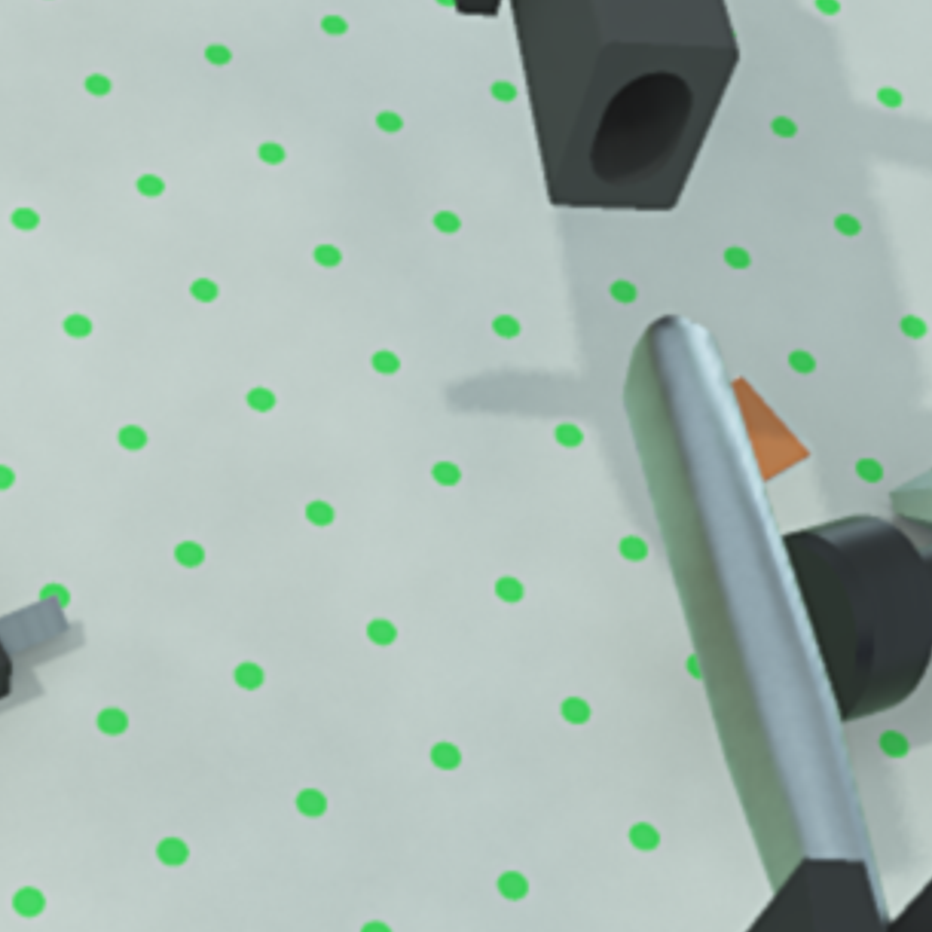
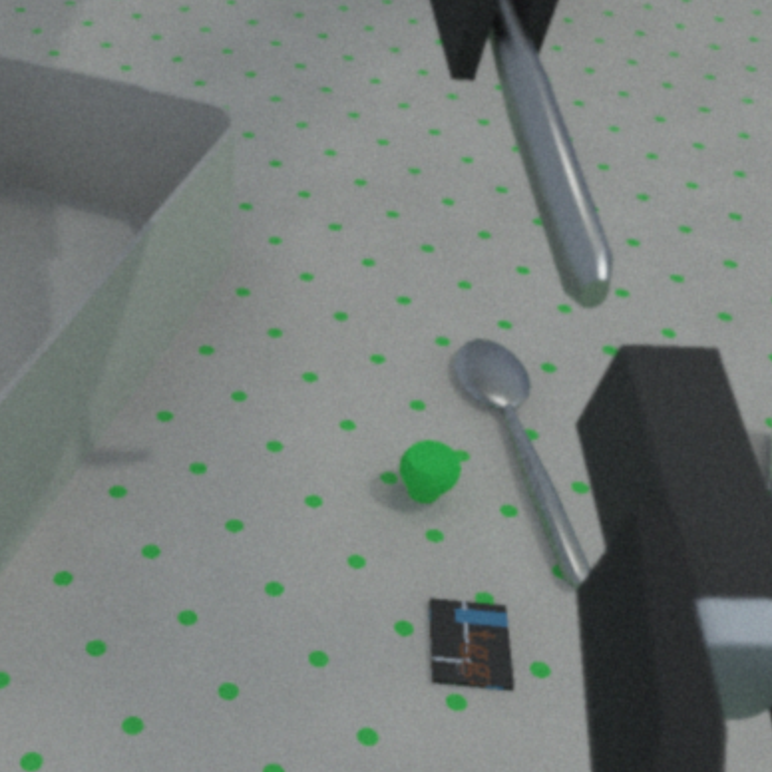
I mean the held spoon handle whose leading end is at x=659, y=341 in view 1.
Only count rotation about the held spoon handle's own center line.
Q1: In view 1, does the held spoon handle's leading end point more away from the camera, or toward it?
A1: away
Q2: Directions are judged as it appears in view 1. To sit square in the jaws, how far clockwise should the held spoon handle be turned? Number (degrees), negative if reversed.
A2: -11
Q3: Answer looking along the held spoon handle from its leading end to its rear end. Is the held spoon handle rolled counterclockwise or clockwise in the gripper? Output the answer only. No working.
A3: counterclockwise
